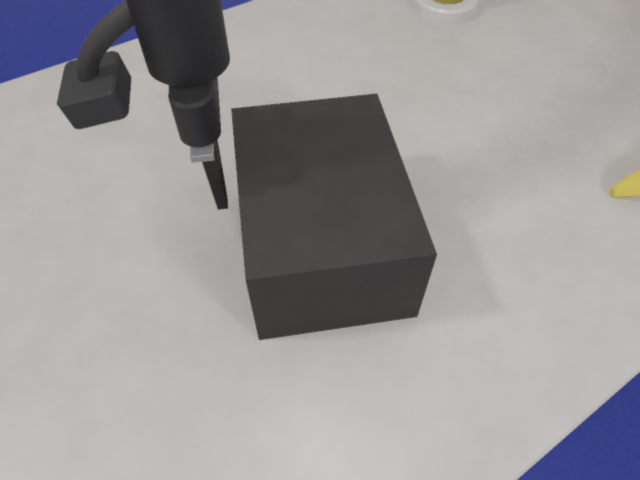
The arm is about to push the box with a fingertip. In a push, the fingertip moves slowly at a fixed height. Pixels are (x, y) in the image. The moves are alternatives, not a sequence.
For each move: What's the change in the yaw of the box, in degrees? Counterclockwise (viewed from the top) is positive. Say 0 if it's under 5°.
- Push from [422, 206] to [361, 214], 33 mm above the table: 0
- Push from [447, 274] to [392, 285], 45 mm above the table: -12
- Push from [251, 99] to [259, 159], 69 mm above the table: 13
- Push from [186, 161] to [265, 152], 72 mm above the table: -10
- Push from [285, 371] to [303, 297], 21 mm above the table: 0
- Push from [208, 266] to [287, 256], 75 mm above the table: 13
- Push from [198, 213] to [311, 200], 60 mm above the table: 0
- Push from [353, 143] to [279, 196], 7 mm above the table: 19
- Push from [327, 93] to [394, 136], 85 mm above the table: -28
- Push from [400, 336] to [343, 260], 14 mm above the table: 0
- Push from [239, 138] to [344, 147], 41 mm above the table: -11
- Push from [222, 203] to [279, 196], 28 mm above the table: -9
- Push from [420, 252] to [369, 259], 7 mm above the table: -6
